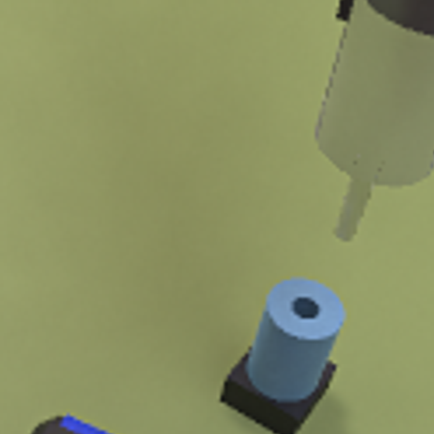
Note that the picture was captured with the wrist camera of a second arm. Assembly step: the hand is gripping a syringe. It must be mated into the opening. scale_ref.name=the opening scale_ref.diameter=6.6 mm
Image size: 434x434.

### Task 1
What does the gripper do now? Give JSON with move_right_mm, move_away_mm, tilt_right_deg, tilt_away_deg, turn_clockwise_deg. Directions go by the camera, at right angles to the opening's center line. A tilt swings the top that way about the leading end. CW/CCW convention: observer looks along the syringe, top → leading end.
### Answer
{"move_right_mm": -2.4, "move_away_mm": -0.1, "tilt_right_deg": 0, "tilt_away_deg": 0, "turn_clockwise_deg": 0}
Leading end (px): (343, 234)
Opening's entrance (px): (305, 308)
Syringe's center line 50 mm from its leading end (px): (413, 31)
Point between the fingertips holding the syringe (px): (412, 37)
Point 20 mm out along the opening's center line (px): (327, 246)
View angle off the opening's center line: 43.1°
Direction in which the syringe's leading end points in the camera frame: [-0.15, 0.76, 0.63]
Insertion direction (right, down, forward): [-0.15, 0.76, 0.63]
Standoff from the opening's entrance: 24.7 mm
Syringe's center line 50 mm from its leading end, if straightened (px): (413, 31)
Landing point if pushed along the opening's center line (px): (315, 311)
